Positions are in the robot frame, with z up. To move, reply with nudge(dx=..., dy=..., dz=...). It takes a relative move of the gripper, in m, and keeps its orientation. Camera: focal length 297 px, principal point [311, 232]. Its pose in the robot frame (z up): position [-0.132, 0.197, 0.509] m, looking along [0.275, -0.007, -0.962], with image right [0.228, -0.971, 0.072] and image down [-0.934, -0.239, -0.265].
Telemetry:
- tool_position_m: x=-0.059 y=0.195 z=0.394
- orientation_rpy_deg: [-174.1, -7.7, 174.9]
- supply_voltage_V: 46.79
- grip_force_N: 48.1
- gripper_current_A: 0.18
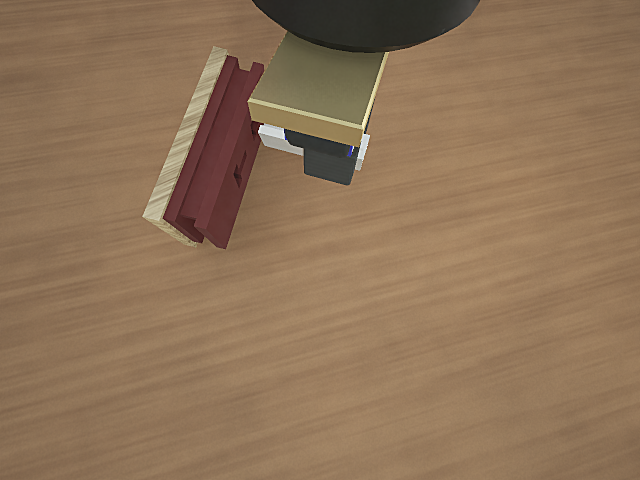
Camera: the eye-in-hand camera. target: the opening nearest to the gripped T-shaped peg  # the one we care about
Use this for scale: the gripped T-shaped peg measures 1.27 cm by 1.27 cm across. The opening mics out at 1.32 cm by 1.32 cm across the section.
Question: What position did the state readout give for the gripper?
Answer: x=-0.059 y=0.195 z=0.394

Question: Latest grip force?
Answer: 48.1 N
